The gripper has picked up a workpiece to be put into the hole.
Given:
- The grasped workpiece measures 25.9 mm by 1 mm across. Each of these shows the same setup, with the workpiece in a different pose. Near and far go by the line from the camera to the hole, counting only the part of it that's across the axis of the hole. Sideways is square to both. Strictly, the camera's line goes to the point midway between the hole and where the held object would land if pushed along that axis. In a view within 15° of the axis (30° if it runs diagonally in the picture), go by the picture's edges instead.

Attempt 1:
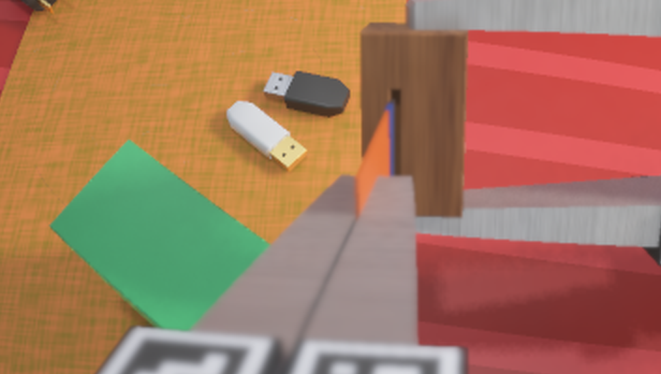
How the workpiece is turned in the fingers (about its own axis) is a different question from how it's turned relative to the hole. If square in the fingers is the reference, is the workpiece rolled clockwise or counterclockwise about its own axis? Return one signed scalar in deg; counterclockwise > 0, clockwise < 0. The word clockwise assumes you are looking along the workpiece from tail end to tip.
0

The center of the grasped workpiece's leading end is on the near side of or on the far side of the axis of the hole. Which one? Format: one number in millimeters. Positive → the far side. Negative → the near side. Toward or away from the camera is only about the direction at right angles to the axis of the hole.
0.0

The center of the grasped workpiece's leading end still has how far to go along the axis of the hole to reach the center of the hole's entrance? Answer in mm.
5.6 mm

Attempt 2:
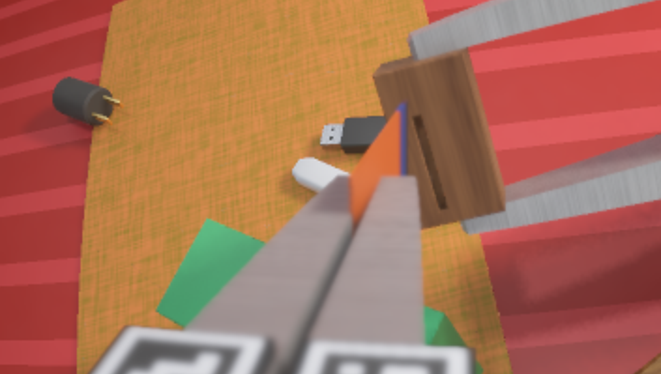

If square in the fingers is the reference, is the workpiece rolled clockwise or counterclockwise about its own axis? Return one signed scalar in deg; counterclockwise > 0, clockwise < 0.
0

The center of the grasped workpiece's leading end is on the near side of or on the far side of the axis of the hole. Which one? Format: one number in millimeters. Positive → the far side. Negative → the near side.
-9.4

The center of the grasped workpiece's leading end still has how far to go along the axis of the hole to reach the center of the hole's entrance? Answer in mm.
24.9 mm

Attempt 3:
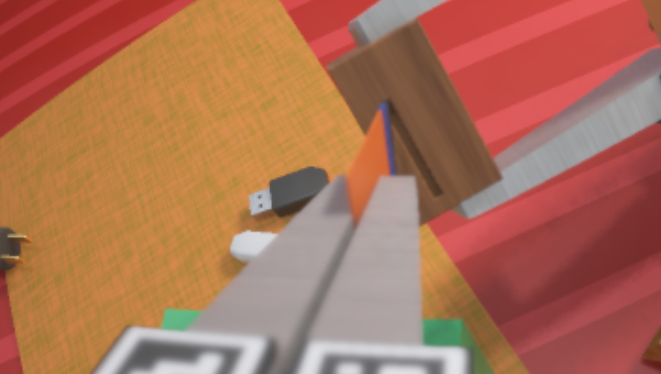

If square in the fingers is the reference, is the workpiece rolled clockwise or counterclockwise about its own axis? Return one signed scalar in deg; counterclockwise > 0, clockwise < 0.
+7

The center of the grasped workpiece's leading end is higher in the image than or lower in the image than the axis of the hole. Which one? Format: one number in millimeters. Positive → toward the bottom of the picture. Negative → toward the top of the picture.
-0.9

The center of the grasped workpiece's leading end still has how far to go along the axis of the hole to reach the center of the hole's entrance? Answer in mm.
Can't tell exactly when looking along the axis: about 0 to 12 mm. A look from the side would settle it.
